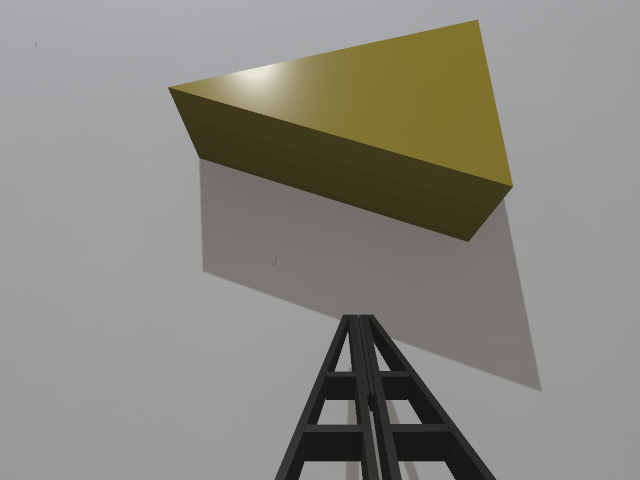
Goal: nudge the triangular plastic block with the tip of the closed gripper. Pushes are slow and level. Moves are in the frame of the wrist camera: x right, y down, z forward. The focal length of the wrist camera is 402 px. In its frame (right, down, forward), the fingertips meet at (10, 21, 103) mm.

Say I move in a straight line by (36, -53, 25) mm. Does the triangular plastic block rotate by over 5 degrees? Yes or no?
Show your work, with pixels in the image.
The push goes from (357, 322) to (462, 141).
In the image, it goes mostly up.
The center of mass is at (376, 130). Projected to the push's height, it's at (373, 146).
The push's line passes right of the center of mass.
Pushing up, right of the center of mass, turns it counterclockwise.
Answer: Yes

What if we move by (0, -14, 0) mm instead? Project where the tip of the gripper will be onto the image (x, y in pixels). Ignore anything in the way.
(357, 269)
